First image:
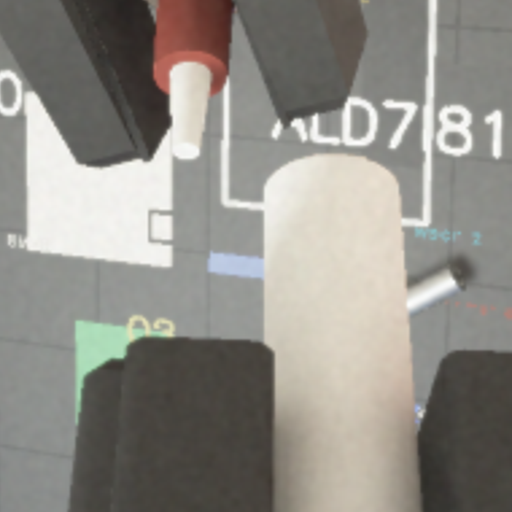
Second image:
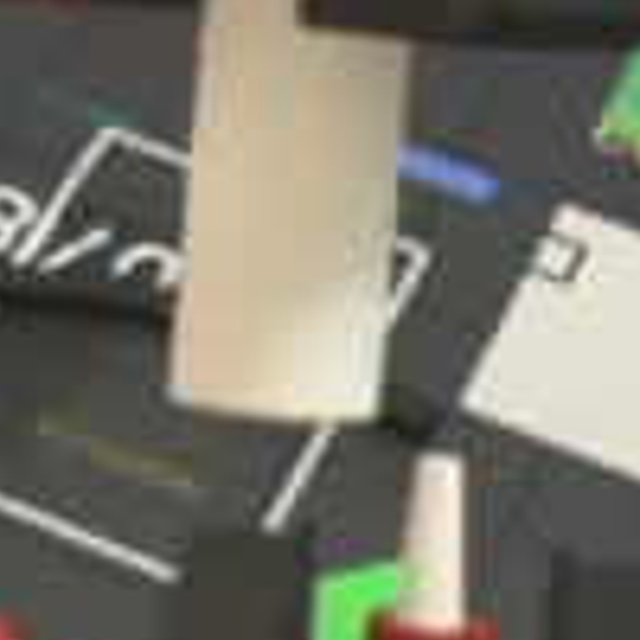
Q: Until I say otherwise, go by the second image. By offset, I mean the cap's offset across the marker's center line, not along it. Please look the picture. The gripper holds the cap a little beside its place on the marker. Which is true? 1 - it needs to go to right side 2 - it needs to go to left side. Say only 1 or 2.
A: 1

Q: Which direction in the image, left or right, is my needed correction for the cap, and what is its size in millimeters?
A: Right, 8.2 mm

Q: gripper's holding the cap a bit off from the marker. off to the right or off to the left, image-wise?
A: to the left

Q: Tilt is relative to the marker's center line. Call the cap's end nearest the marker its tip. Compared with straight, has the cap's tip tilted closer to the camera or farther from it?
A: Closer to the camera.

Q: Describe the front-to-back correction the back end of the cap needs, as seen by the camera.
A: Leaning toward the camera

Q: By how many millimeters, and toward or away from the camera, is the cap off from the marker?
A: 8.2 mm away from the camera.
